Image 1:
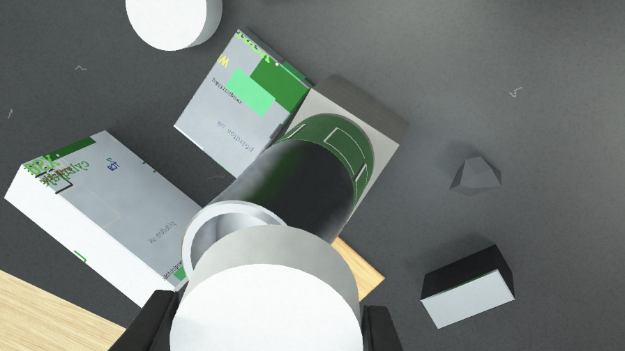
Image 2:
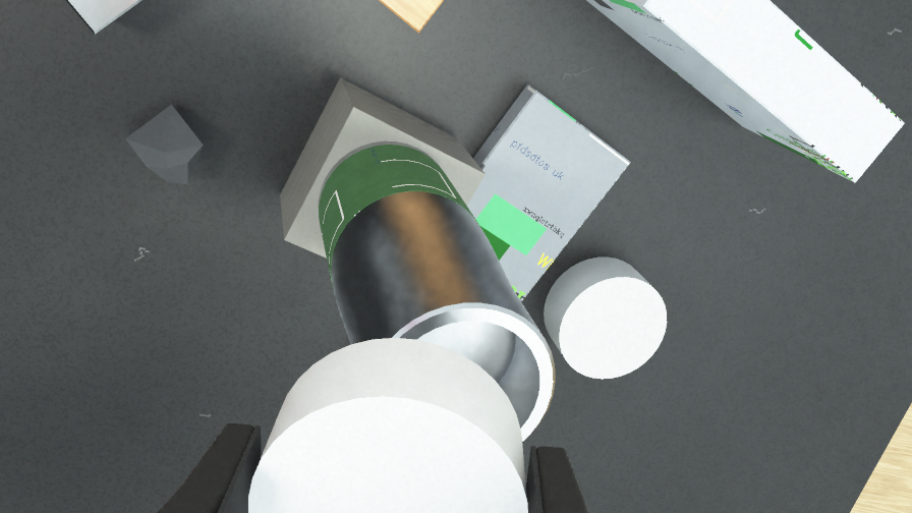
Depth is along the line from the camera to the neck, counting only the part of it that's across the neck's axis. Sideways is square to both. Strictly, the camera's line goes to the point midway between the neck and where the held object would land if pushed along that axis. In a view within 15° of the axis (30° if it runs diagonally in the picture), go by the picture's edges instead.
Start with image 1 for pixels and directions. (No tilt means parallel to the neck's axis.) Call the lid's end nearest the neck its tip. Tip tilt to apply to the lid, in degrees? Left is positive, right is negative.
-12.5°
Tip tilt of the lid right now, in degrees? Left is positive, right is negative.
+12.5°
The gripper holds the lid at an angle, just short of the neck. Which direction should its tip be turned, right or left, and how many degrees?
Right, 12.5 degrees
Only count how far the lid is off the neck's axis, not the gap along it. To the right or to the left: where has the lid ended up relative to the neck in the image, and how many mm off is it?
To the right, 12 mm
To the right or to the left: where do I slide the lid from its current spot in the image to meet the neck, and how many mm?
To the left, 12 mm
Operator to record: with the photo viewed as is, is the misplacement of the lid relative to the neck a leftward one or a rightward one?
Rightward
